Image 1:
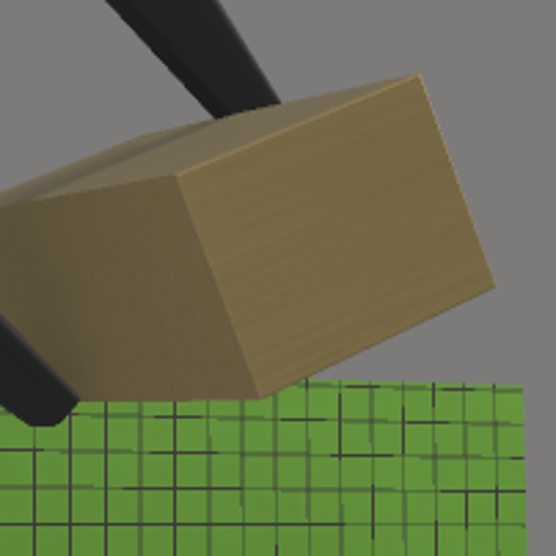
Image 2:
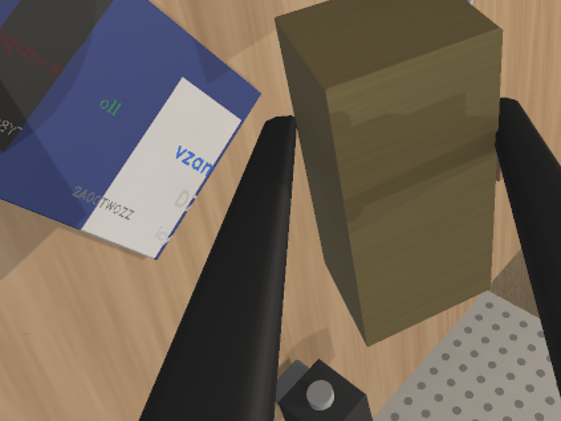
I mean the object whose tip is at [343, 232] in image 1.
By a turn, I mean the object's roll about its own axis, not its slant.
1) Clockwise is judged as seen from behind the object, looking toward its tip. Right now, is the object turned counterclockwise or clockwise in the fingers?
Counterclockwise
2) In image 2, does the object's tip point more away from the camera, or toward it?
Away
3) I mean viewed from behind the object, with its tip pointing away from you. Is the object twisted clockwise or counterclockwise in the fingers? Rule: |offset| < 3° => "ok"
Counterclockwise
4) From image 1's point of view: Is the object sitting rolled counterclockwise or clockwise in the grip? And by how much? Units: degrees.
23° clockwise
